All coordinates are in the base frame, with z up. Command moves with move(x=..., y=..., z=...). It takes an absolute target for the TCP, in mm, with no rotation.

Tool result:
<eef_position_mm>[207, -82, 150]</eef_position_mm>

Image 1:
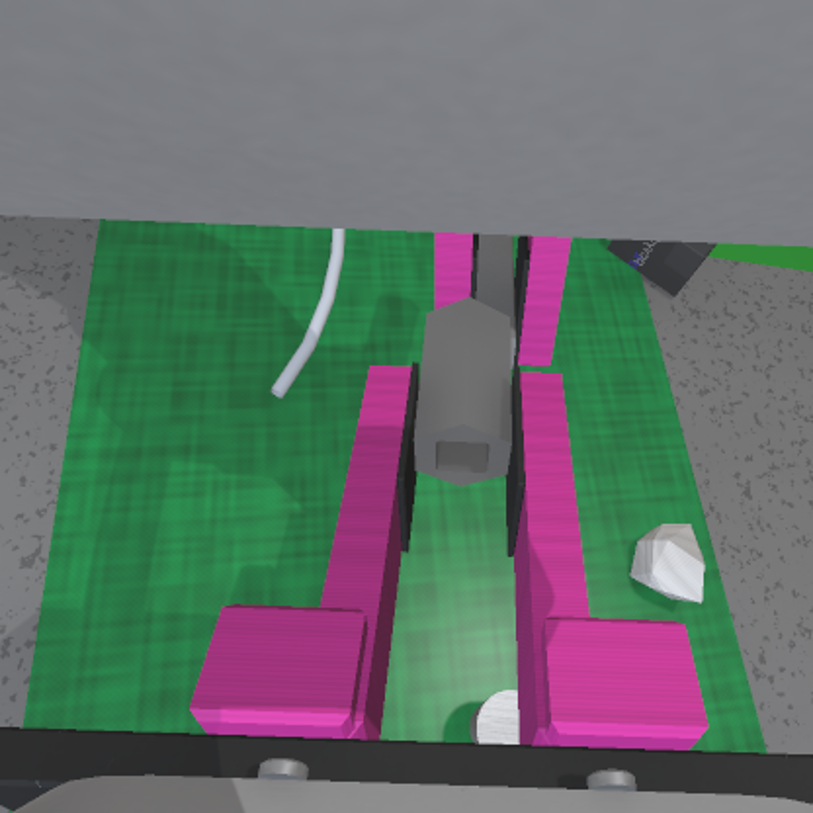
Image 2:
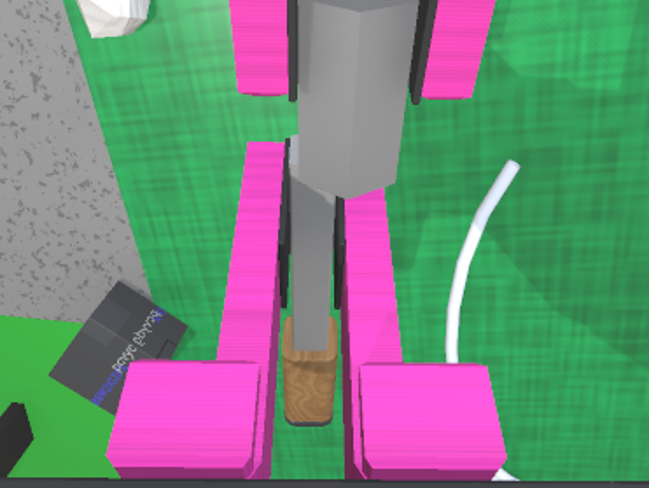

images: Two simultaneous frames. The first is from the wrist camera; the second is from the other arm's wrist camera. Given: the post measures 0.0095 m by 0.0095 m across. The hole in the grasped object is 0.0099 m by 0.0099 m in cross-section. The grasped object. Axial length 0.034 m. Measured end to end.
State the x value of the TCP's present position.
207
